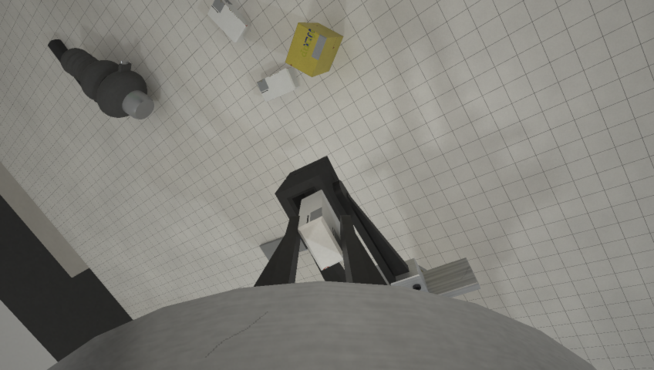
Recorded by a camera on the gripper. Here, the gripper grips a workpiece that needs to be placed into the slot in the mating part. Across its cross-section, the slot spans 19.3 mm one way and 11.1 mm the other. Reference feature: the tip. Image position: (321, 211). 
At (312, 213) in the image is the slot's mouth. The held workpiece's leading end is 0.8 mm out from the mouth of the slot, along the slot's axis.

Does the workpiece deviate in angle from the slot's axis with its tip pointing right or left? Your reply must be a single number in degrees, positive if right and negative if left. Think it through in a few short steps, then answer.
Tip at (321, 211)
30 mm back along its center line: (321, 240)
If it were straight, that would be at (310, 246)
The difference has a component of 9.1 px right
At about 2.83 px/mm, that's 9.1 / 2.83 = 3.2 mm
Its back end leans asin(3.2 / 30) = 6° that way, so its tip points left
=> -6
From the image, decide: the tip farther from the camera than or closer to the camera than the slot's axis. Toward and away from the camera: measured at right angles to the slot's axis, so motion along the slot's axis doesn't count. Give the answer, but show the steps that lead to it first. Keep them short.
Tip at (321, 211), slot at (312, 213)
Gap along the axis ≈ 0.8 mm
Pushed straight in, it lands at (321, 210)
Its miss has a component of 6.0 px closer to the camera
Scale that way ≈ 2.02 px/mm
Offset = 6.0 / 2.02 = 3.0 mm
=> Closer
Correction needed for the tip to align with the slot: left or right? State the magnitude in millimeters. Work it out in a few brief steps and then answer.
Tip at (321, 211), slot at (312, 213)
Gap along the axis ≈ 0.8 mm
Pushed straight in, it lands at (321, 210)
Its miss has a component of 8.0 px right
Scale that way ≈ 2.24 px/mm
Offset = 8.0 / 2.24 = 3.6 mm
=> 3.6 mm left
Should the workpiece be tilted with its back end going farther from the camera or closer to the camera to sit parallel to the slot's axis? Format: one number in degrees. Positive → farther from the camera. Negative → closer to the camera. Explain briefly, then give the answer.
Tip at (321, 211)
30 mm back along its center line: (321, 240)
If it were straight, that would be at (310, 246)
The difference has a component of 8.4 px closer to the camera
At about 2.46 px/mm, that's 8.4 / 2.46 = 3.4 mm
Its back end leans asin(3.4 / 30) = 7° that way, so its tip points farther from the camera
=> +7
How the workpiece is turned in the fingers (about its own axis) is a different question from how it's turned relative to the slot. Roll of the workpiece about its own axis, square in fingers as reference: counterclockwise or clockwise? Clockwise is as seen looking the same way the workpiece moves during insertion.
Counterclockwise
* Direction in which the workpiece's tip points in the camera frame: [-0.02, -0.26, 0.96]
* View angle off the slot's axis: 27°
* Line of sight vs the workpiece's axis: 20°
